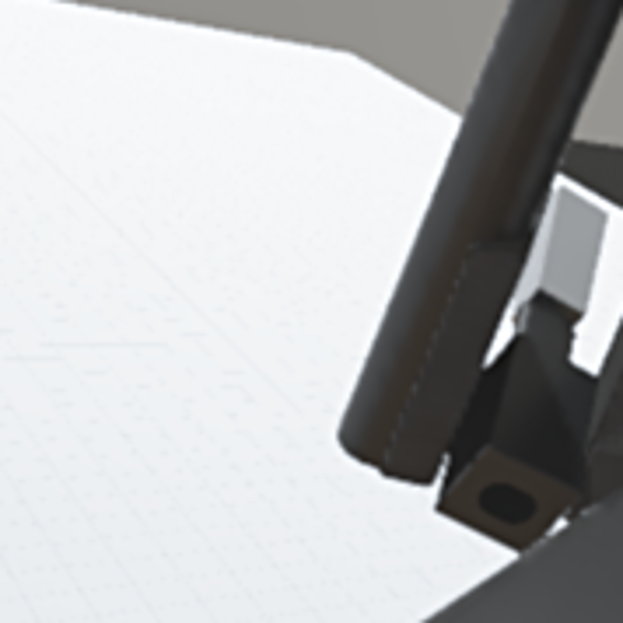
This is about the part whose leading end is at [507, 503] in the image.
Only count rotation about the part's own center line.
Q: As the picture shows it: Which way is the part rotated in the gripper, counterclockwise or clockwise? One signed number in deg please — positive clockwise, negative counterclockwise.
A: 17

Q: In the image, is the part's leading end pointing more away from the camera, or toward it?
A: Toward
